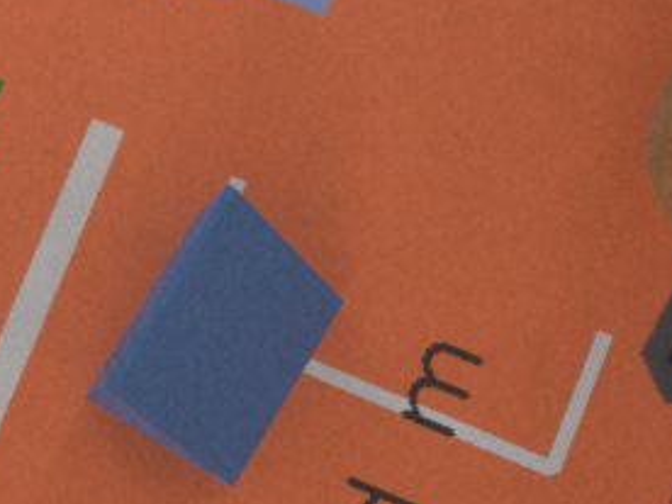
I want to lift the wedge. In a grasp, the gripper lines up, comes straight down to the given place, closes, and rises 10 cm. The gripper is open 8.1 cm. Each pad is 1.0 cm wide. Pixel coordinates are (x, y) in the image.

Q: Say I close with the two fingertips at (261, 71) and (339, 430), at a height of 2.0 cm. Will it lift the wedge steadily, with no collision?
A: No
